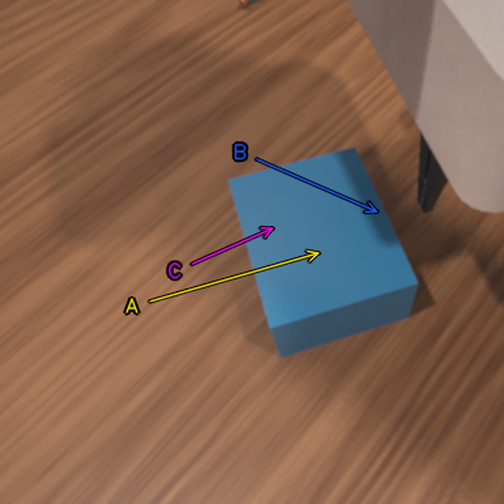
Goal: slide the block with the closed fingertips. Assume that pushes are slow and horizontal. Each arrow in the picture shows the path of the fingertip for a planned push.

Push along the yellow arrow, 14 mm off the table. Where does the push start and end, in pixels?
From [149, 301] to [318, 253]

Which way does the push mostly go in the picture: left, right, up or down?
right

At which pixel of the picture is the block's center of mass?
[319, 249]

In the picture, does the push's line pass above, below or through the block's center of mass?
Through it

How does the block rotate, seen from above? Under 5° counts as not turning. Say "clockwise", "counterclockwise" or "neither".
neither
